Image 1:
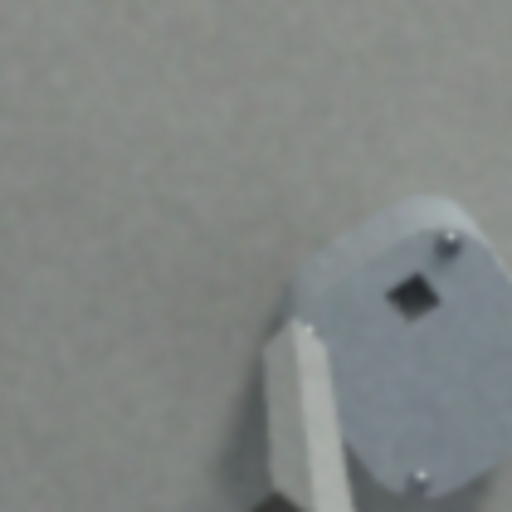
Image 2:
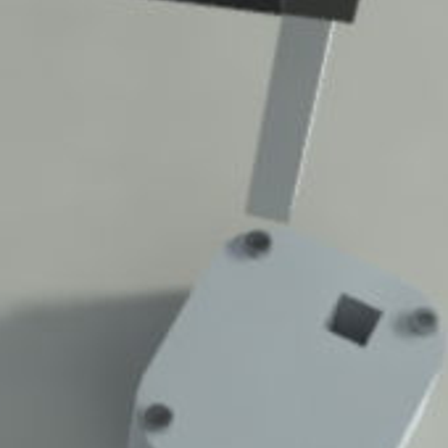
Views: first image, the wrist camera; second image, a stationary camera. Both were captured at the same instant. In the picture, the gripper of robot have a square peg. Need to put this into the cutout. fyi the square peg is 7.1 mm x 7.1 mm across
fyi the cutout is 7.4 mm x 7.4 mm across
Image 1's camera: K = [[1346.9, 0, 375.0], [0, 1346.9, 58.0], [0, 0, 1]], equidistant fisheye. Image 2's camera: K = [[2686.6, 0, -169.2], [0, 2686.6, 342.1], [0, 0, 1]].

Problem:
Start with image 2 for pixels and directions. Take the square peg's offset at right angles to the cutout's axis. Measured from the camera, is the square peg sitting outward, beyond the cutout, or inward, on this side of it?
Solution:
Outward
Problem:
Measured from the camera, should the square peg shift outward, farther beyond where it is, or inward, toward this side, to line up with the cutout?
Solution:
Inward
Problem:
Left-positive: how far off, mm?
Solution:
17.4 mm
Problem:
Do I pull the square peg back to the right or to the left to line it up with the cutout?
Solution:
right
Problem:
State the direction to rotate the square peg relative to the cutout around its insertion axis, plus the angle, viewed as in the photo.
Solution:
clockwise, 13°
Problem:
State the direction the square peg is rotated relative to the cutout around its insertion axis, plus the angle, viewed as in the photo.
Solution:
counterclockwise, 13°
